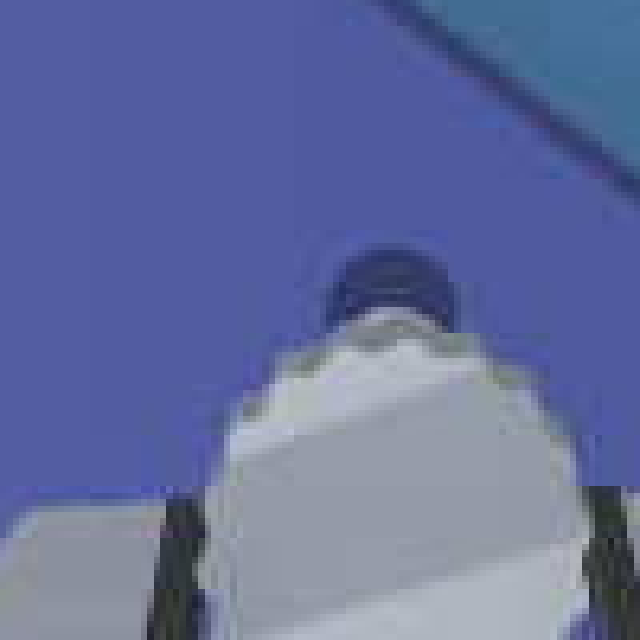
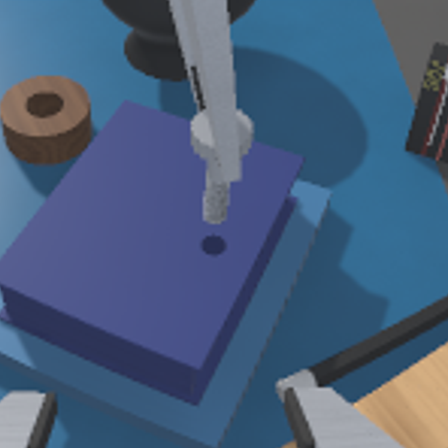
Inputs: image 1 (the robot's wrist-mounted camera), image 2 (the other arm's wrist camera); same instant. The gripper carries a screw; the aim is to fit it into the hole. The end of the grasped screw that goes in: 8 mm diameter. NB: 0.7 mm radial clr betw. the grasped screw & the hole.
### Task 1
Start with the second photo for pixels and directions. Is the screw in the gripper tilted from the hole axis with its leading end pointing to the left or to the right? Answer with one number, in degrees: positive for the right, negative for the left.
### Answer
0
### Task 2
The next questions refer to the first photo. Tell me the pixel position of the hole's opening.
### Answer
(392, 317)
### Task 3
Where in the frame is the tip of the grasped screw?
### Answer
(393, 370)
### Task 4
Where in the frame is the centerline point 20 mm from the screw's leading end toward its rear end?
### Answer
(393, 443)
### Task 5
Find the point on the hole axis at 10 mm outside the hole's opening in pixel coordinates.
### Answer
(392, 345)
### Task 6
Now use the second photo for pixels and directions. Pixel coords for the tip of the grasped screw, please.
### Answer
(215, 215)
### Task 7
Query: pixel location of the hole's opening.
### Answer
(213, 245)
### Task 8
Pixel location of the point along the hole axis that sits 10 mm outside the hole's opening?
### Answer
(215, 227)
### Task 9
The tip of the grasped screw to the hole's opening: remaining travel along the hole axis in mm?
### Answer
17 mm
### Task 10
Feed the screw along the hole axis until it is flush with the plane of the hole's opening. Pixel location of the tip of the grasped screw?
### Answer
(212, 245)
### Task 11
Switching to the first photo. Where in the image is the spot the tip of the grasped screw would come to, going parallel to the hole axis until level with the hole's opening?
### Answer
(392, 321)
